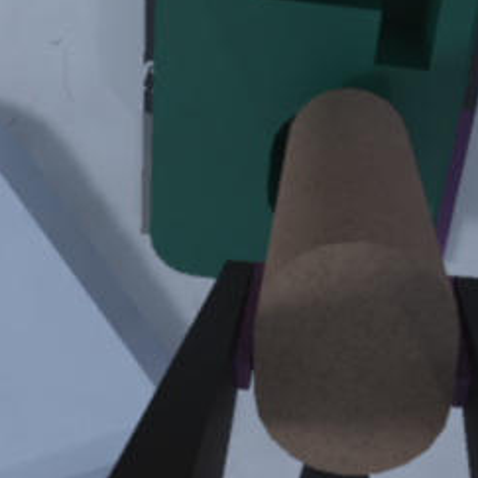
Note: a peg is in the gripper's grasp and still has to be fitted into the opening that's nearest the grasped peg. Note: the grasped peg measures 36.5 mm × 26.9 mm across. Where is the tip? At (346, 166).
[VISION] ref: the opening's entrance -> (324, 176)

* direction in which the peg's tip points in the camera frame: [0.07, -0.30, 0.95]
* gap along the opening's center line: 10 mm
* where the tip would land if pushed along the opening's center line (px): (347, 146)
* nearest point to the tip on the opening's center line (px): (322, 196)
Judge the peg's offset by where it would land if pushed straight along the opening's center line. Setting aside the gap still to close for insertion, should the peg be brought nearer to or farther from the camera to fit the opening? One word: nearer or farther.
farther
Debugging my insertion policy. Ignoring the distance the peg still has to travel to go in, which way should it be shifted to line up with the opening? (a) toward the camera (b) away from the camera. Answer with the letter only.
b
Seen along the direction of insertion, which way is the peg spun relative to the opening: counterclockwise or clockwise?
It's spun counterclockwise.
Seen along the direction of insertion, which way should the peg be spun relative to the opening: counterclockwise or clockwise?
It should be spun clockwise.
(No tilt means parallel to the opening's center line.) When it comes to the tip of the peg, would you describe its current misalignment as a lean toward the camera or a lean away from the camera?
Away
